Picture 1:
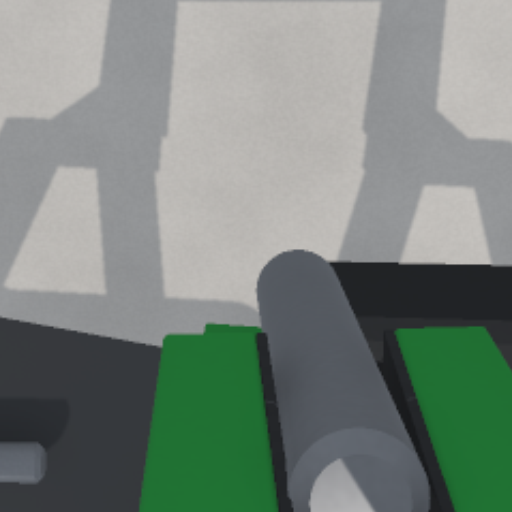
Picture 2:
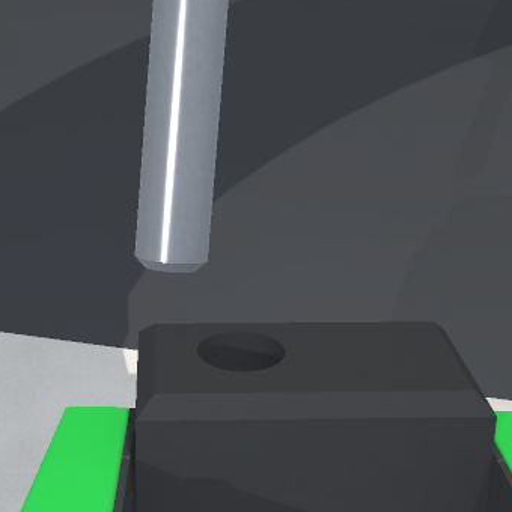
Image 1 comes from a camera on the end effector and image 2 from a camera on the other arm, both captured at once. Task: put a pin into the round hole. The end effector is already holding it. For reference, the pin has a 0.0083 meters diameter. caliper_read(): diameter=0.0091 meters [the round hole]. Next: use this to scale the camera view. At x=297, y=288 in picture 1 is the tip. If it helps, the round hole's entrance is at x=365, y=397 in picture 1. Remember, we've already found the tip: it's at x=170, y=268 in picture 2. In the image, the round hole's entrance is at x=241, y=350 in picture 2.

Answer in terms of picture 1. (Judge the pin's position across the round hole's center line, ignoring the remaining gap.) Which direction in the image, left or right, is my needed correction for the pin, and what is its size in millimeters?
Right, 6.9 mm
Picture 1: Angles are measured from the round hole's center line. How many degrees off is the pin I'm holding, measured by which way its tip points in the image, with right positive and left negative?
-5°
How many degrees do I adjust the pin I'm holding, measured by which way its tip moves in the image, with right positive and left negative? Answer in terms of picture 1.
5°
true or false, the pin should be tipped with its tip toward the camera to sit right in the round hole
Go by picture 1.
true
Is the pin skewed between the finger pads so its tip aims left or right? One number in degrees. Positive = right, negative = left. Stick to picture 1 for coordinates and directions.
+1
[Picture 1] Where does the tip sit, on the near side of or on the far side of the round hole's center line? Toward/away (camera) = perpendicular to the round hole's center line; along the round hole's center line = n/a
Near side
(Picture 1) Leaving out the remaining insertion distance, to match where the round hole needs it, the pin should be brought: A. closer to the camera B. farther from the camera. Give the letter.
B
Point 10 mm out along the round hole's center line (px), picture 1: x=367, y=447
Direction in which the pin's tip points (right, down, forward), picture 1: [0.04, -0.06, 1.00]
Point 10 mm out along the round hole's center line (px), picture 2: x=243, y=260
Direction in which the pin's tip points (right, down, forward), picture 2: [-0.08, 0.99, 0.11]
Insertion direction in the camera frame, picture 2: [-0.01, 0.94, 0.34]
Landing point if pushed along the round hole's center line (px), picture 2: x=170, y=296
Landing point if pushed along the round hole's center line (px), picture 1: x=297, y=274
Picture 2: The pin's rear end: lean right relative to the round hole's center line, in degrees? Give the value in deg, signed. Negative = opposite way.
+4
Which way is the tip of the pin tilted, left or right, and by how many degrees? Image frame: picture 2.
Left, 4 degrees
